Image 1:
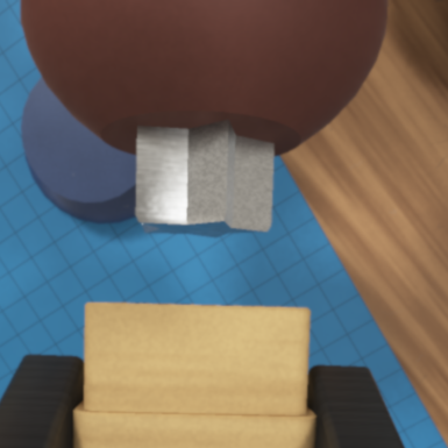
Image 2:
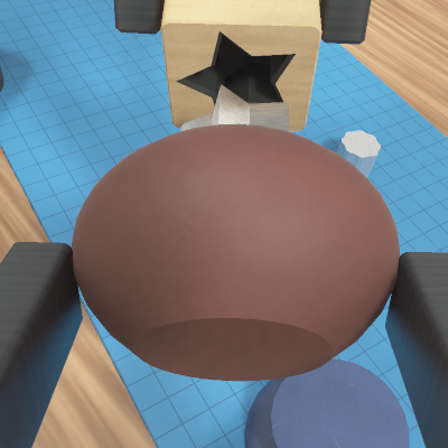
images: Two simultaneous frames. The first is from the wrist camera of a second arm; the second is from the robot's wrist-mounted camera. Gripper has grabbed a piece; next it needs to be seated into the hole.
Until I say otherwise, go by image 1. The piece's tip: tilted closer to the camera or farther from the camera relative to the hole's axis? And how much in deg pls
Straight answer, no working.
0 degrees

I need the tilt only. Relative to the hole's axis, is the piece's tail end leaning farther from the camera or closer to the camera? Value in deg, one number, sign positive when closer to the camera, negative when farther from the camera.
0

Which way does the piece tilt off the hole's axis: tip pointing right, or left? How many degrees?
0 degrees

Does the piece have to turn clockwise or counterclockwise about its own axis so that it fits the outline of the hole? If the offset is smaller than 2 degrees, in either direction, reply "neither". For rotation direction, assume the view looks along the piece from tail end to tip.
neither

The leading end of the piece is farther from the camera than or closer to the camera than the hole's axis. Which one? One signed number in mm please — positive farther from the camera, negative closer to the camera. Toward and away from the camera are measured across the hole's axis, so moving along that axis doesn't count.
0.0

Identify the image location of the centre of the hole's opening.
(196,304)

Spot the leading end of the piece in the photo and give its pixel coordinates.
(198,229)

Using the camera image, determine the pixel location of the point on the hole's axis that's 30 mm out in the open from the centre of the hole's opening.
(201,122)

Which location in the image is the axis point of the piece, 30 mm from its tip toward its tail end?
(203,43)

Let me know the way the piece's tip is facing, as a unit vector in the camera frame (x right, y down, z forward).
[-0.03, 1.00, 0.08]

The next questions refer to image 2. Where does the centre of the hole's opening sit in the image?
(239,83)

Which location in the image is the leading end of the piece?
(238,124)

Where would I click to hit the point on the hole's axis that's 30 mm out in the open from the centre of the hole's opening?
(237,190)

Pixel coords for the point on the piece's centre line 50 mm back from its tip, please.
(233,350)

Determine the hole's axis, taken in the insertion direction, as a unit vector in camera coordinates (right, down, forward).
[0.02, -0.85, 0.53]

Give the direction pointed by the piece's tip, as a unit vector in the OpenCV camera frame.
[0.02, -0.85, 0.53]

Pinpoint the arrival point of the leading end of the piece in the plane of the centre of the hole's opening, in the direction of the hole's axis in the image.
(239,83)

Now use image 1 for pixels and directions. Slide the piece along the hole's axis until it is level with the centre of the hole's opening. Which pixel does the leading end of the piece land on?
(196,304)

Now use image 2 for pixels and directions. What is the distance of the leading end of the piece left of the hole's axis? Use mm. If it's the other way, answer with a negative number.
0.0
